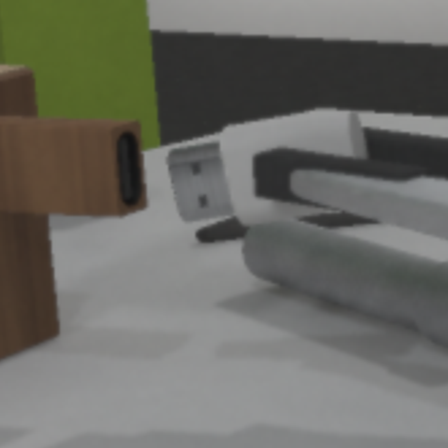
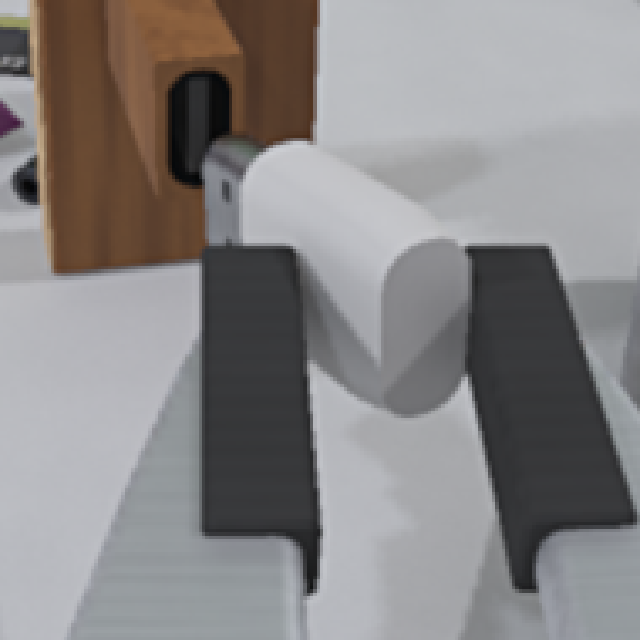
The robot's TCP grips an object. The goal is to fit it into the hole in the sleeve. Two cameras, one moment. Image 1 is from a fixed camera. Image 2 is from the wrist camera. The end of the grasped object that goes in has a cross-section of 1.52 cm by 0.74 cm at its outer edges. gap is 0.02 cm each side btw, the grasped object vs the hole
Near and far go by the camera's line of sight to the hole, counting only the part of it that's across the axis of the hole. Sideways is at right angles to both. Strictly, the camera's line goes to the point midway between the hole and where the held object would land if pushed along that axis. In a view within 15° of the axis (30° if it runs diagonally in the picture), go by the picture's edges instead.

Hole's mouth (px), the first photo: [129, 168]
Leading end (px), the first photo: [178, 186]
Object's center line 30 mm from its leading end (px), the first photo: [320, 162]
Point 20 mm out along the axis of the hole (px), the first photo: [214, 172]
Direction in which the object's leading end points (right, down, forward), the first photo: [-0.97, 0.15, 0.20]
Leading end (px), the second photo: [234, 196]
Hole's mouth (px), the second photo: [199, 129]
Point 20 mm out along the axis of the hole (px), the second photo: [237, 215]
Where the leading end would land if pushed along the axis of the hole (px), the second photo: [216, 154]
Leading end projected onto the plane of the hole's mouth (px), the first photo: [136, 184]

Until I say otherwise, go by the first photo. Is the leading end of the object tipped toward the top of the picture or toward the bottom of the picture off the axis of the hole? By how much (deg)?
Down, 11°

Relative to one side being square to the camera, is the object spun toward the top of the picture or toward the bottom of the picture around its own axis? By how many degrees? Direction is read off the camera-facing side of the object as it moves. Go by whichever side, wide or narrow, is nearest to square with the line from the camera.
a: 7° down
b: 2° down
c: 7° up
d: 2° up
a

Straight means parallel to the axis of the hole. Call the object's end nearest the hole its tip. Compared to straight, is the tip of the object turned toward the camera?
Yes

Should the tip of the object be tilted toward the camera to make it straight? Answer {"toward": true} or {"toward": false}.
{"toward": false}

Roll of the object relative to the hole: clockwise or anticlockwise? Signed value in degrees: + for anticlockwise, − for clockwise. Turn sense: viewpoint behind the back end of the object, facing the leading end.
0

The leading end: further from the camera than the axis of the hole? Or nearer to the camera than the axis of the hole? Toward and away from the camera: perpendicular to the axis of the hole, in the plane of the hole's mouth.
Further

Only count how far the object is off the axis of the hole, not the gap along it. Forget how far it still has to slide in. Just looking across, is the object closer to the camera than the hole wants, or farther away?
farther away

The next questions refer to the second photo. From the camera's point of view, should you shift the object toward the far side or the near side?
The near side

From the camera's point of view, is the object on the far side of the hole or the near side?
The far side

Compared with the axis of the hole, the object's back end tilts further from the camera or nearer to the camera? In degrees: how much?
Nearer, 3°
